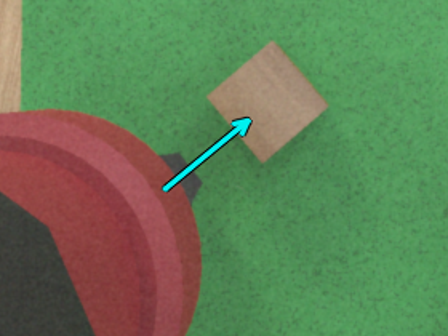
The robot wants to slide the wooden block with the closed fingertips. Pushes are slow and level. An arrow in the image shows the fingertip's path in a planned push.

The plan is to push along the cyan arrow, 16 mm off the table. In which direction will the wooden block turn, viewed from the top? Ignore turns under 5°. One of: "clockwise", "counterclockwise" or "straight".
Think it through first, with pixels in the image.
The push goes from (165, 188) to (247, 120).
In the image, it goes mostly right.
The center of mass is at (270, 100).
The push's line passes through the center of mass.
Pushing right, through the center of mass, slides it with almost no turn.
Answer: straight
